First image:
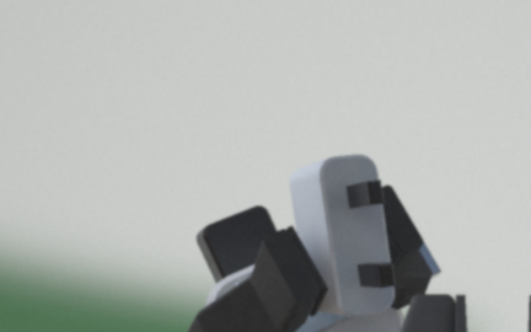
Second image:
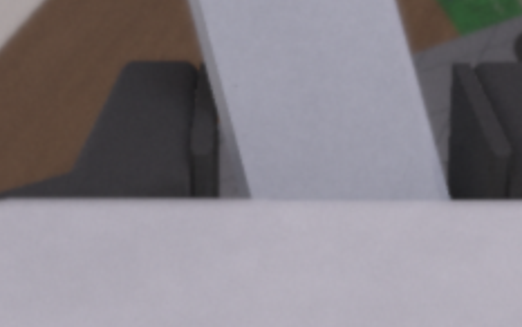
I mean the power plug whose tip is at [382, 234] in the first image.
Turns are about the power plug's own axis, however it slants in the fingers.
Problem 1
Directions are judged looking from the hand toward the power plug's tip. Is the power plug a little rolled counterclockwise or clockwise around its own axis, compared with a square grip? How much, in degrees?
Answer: Counterclockwise, 15 degrees
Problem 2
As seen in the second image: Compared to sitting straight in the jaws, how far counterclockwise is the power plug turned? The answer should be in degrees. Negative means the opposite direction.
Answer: 15
